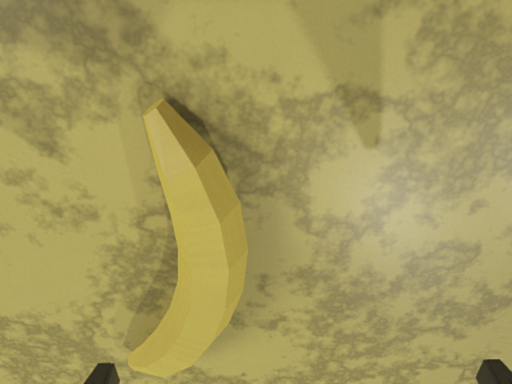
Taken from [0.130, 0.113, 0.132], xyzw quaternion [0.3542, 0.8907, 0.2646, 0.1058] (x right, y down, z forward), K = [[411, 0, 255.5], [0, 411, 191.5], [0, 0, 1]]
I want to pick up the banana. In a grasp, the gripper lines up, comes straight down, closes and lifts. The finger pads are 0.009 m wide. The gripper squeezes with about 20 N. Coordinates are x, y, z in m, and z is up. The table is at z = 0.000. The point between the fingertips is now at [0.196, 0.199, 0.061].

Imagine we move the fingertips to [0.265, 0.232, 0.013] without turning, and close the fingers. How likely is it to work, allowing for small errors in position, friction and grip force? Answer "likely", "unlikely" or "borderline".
unlikely

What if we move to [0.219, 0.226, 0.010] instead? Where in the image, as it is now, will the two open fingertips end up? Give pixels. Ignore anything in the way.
[168, 315] and [405, 312]
